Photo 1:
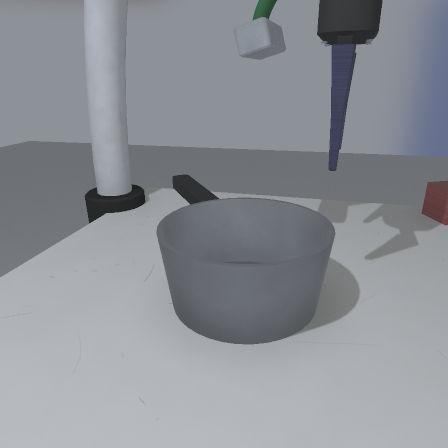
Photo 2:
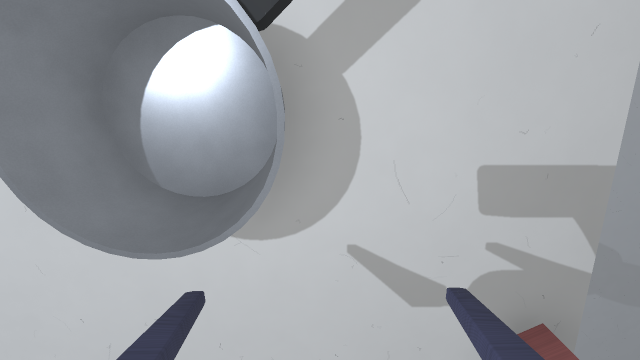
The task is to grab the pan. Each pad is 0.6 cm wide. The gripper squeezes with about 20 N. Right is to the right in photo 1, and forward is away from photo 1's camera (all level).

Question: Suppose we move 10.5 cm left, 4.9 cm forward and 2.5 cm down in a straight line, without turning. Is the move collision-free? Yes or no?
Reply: Yes
